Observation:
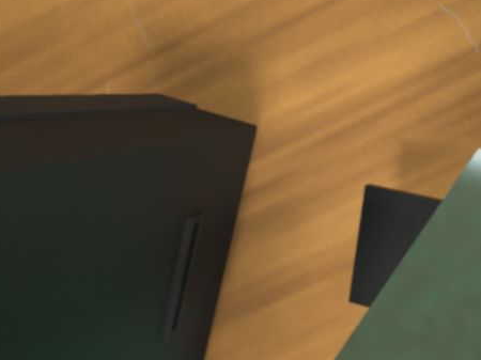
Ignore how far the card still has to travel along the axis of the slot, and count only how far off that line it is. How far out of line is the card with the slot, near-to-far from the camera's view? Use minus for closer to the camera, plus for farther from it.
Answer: -11 mm
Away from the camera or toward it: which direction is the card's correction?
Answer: Away from the camera.
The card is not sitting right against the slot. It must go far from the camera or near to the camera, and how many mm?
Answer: Far from the camera, by 11 mm.
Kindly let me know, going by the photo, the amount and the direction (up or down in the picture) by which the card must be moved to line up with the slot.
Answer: Down, 16 mm
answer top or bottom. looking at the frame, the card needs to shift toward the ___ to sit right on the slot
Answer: bottom
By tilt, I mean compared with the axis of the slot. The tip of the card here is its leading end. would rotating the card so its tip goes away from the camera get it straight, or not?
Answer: no
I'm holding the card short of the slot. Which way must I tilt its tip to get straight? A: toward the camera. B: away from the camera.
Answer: A
